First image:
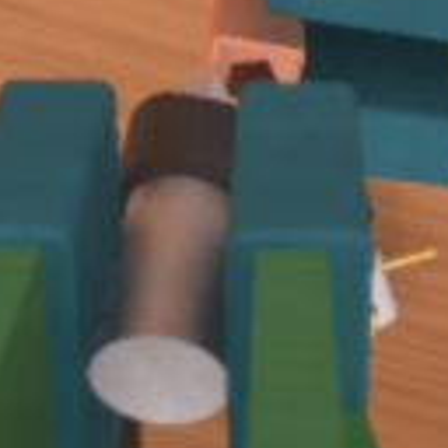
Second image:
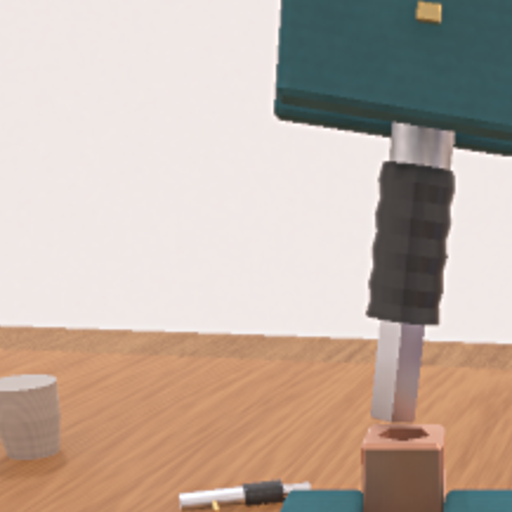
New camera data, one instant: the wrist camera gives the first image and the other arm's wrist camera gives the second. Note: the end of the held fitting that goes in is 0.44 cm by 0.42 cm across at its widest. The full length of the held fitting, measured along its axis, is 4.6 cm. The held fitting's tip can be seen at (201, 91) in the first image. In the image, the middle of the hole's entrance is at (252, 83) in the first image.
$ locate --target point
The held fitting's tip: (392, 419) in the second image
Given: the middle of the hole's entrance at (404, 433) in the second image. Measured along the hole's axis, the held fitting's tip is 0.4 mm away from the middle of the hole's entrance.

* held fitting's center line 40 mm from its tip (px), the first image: (167, 330)
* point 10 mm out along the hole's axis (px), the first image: (254, 143)
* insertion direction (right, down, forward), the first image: [-0.02, -0.53, 0.85]
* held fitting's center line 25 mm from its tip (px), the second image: (420, 155)
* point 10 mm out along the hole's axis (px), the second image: (401, 329)
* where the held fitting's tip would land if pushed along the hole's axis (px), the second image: (392, 423)
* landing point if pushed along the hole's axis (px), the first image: (201, 89)
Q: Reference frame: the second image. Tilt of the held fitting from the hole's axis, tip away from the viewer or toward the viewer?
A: toward
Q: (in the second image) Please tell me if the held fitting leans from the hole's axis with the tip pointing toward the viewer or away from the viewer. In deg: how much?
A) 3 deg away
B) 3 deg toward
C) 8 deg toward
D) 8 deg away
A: B
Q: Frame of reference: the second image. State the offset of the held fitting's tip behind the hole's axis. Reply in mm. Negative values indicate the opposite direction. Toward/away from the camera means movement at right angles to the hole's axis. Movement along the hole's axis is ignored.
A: 4.3
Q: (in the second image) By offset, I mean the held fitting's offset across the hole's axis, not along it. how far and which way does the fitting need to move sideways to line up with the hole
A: 1.1 mm right
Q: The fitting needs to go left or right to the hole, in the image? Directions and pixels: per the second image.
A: Right
